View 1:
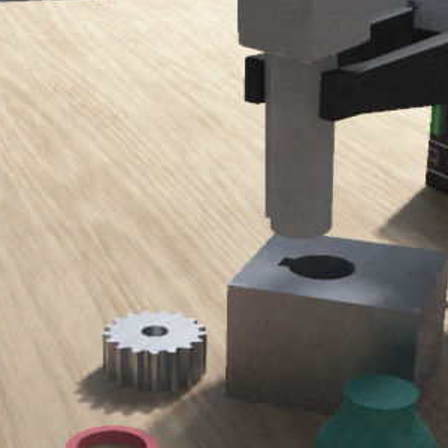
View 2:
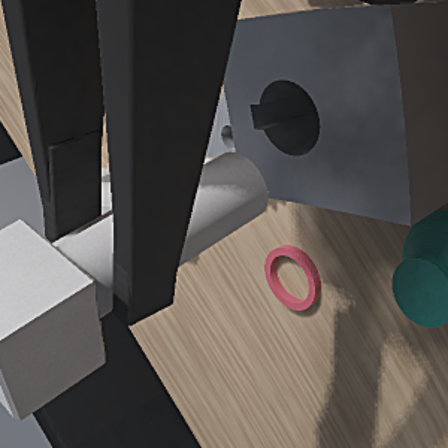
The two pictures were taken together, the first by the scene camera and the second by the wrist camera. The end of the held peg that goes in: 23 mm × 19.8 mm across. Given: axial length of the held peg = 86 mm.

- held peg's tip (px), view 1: (300, 225)
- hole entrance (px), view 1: (322, 267)
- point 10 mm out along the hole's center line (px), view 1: (323, 239)
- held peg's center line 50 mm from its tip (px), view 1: (303, 74)
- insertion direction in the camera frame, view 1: [-0.01, 0.91, 0.42]
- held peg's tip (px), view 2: (240, 184)
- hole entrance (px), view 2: (288, 118)
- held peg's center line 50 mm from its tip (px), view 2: (97, 270)
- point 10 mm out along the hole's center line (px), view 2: (265, 125)
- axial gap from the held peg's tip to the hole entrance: 19 mm
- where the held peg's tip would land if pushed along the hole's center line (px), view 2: (285, 166)
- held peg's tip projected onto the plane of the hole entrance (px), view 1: (298, 281)
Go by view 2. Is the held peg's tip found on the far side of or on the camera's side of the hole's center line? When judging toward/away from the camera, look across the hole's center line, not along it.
far side
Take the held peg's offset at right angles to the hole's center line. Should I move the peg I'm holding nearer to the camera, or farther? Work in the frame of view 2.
I should move it nearer.
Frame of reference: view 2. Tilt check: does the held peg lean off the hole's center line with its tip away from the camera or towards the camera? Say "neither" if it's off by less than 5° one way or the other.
neither
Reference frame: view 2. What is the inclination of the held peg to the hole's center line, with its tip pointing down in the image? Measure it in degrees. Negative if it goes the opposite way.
-5.8
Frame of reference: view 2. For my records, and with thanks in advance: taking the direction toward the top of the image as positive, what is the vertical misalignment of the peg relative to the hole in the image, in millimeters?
-13 mm
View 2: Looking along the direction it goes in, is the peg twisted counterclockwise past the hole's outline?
No.
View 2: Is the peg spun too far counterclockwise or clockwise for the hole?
Clockwise
